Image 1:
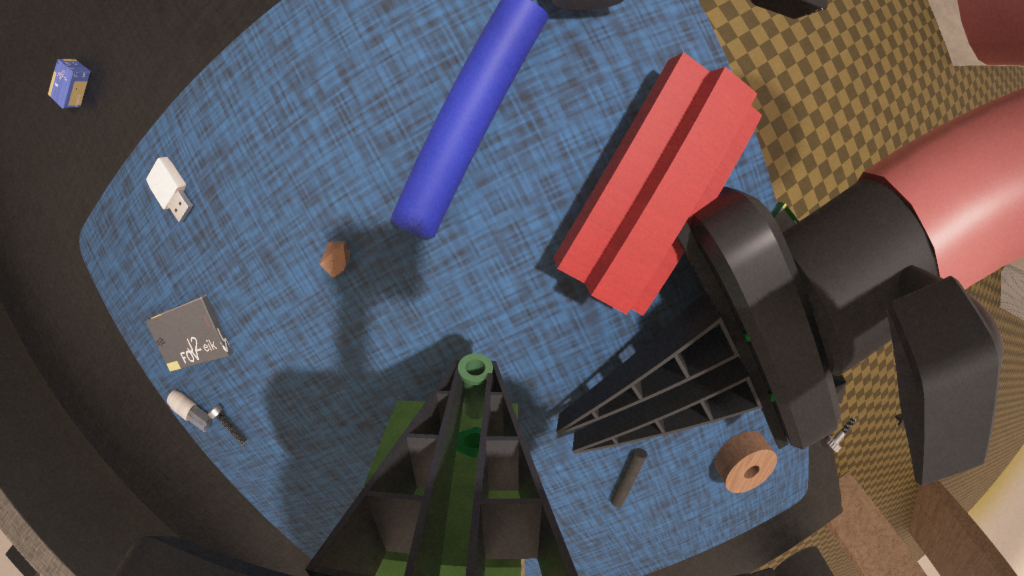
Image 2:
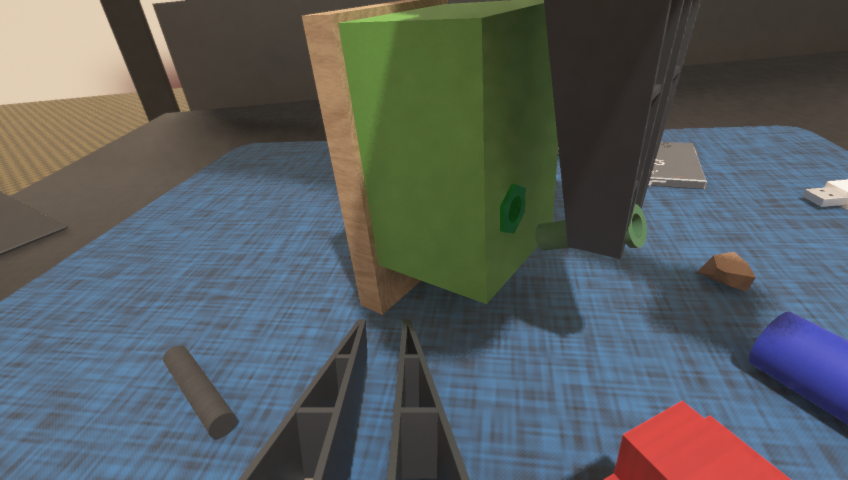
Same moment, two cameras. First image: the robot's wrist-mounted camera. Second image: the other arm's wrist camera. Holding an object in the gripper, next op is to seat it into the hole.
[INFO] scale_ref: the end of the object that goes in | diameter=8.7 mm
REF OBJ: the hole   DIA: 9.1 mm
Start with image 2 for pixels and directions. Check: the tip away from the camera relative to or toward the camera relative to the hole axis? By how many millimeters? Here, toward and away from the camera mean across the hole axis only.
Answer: away, 3.7 mm
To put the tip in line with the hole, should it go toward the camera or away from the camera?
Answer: toward
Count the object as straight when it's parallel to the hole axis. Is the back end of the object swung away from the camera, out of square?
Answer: No
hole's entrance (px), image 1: (475, 440)
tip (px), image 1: (475, 409)
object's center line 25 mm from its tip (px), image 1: (475, 374)
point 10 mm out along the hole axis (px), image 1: (474, 420)
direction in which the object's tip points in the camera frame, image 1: [-0.07, 0.72, 0.69]
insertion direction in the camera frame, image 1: [0.00, 0.94, 0.34]
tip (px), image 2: (543, 236)
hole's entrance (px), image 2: (515, 209)
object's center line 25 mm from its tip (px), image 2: (622, 227)
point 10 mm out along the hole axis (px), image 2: (545, 216)
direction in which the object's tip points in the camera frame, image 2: [-0.66, 0.10, 0.75]
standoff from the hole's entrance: 9.9 mm
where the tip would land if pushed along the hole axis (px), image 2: (514, 229)
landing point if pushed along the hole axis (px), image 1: (476, 428)
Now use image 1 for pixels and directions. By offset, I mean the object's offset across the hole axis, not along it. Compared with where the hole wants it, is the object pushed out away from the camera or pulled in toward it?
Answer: Pushed out
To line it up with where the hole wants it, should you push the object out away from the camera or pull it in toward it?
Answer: Pull in
